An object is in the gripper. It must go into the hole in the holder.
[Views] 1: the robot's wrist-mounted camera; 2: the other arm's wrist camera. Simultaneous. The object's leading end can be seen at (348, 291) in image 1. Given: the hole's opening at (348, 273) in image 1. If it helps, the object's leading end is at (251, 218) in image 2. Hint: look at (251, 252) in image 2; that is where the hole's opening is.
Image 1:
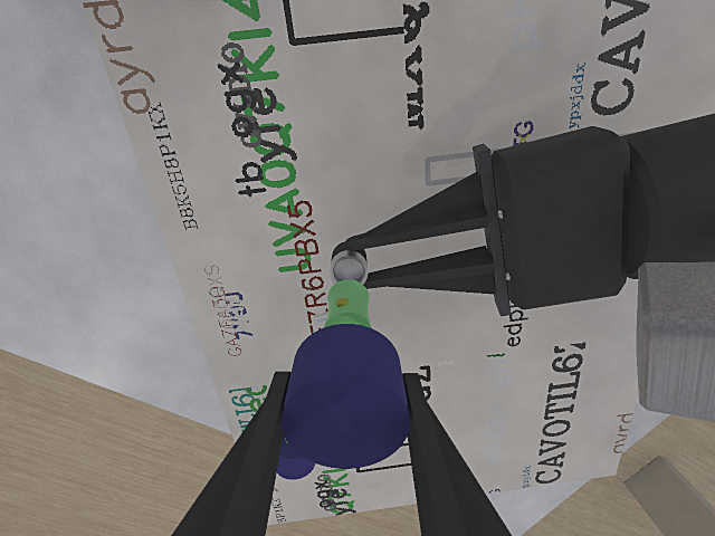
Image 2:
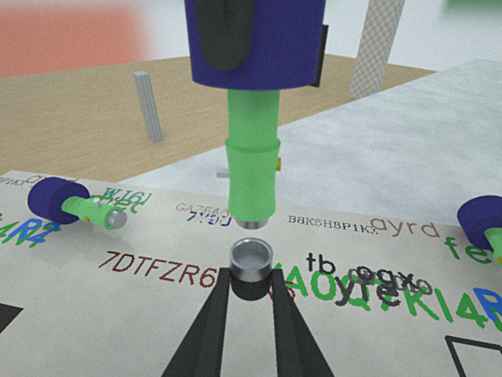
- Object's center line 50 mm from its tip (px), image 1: (347, 355)
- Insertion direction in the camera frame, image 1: [-0.01, -0.43, 0.90]
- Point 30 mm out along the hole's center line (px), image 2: (251, 201)
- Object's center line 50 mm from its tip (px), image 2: (253, 101)
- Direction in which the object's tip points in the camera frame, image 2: [-0.01, 0.85, 0.53]
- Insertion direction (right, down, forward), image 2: [-0.01, 0.85, 0.53]
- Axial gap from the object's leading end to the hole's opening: 21 mm
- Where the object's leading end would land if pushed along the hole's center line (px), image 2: (251, 252)
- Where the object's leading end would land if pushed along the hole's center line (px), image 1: (348, 273)
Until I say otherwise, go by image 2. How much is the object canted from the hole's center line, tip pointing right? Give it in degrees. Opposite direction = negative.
0
